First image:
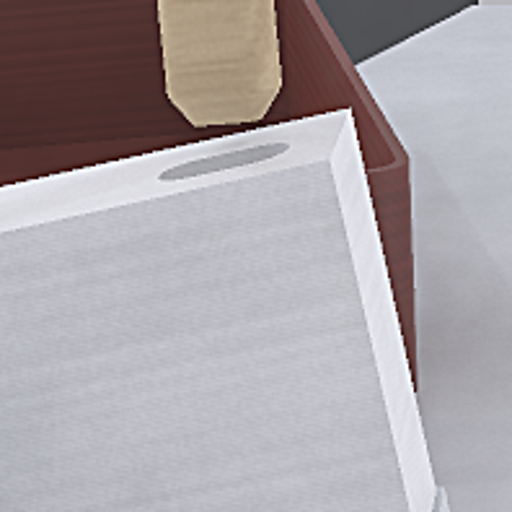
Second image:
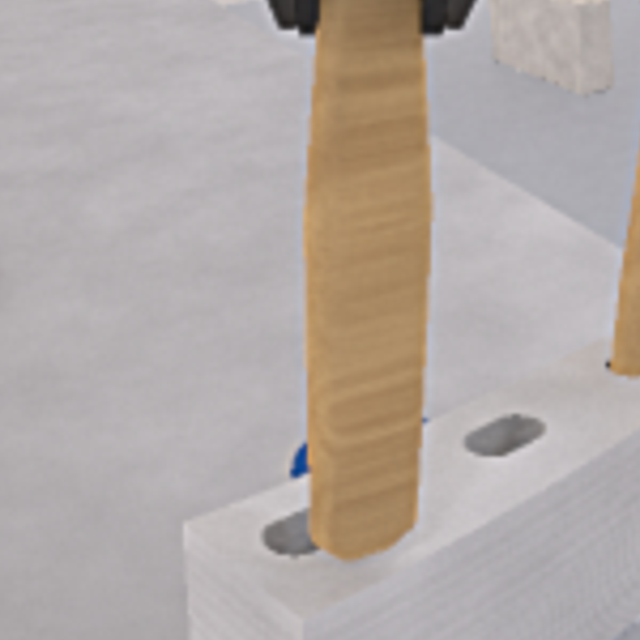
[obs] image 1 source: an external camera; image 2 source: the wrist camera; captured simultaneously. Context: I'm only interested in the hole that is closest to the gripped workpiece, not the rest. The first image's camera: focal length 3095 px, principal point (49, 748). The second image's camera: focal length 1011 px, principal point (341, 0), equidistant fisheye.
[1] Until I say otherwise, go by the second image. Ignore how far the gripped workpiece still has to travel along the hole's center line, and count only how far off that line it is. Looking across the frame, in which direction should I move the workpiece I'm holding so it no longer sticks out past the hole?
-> To the left.
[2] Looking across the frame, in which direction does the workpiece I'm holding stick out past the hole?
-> To the right.
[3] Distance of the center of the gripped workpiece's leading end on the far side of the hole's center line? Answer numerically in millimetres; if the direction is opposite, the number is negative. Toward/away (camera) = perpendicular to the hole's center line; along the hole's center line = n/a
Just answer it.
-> -8.0
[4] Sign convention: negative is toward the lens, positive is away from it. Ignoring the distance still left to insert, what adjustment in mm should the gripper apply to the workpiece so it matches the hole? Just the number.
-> 8.0
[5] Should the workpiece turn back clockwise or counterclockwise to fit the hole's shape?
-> counterclockwise
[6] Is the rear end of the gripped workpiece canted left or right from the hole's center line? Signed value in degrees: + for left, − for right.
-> +1
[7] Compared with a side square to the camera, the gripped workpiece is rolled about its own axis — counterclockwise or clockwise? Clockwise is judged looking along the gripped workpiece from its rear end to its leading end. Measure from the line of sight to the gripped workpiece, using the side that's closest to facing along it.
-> Counterclockwise
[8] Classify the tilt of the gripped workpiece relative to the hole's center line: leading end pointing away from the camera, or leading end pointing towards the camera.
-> Away
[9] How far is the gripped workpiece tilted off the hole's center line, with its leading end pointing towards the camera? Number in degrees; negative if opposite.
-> -9
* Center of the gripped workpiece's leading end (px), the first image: (227, 121)
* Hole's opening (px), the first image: (223, 161)
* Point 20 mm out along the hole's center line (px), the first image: (186, 6)
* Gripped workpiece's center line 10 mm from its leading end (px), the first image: (219, 43)
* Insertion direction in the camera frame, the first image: [0.25, 0.90, 0.35]
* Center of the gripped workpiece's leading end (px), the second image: (363, 544)
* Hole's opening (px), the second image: (314, 527)
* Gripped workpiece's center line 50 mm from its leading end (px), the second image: (368, 243)
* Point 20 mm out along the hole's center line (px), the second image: (315, 415)
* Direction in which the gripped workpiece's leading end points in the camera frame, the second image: [0.00, 0.97, 0.26]
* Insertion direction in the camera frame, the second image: [-0.02, 0.99, 0.10]
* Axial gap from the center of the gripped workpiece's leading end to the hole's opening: 2.8 mm
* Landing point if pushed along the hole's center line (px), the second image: (363, 559)
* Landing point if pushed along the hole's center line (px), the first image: (232, 142)
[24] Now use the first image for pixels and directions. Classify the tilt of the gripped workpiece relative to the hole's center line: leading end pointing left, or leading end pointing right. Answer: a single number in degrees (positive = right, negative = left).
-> -8
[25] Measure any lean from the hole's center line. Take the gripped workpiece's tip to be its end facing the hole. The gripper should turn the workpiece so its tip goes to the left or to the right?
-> So the tip goes to the right.
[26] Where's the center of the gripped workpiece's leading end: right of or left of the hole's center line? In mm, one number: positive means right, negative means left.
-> +1.7
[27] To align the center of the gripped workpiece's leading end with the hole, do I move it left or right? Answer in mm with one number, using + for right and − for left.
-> -1.7
